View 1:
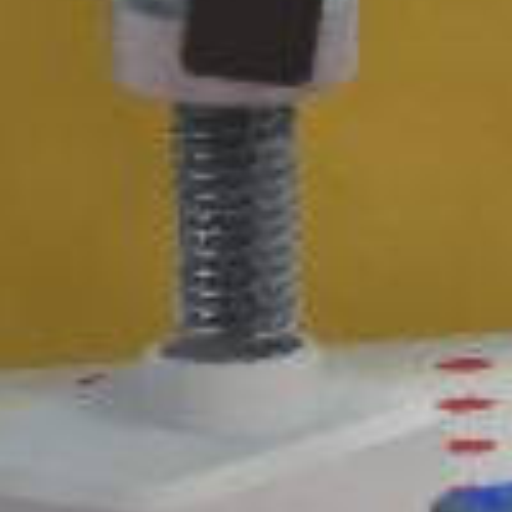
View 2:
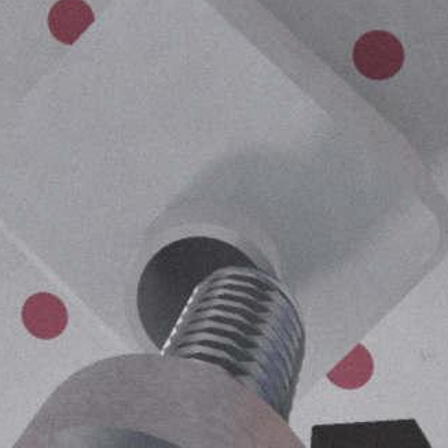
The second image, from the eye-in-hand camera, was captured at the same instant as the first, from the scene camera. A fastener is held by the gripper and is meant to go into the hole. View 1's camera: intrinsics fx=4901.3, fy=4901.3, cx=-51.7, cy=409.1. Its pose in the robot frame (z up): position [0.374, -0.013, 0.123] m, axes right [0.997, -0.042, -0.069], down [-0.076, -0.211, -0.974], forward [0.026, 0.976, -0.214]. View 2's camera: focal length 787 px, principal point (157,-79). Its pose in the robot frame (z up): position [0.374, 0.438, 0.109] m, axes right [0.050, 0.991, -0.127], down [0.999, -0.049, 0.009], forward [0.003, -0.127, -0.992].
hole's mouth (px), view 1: (230,346)
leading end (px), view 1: (238,324)
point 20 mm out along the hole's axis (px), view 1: (218,134)
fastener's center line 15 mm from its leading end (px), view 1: (235,173)
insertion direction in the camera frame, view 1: [0.07, 0.97, 0.21]
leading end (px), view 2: (247,321)
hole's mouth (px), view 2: (202,302)
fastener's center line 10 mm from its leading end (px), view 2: (224,381)
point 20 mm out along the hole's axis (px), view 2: (184,431)
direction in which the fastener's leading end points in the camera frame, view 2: [0.31, -0.04, 0.95]
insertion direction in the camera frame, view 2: [0.13, -0.01, 0.99]
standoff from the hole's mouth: 1.2 mm
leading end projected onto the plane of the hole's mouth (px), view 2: (248,315)
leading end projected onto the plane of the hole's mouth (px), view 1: (239,336)
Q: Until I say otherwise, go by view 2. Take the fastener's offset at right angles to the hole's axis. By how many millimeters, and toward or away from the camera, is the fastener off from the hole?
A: 0.6 mm away from the camera.
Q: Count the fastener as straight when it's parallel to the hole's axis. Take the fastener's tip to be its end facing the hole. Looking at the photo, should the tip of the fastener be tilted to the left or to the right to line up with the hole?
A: To the left.
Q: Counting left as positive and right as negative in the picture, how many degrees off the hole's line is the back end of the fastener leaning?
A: 11°
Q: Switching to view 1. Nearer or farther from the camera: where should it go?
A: nearer
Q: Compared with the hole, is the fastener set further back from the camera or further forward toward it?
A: Further back
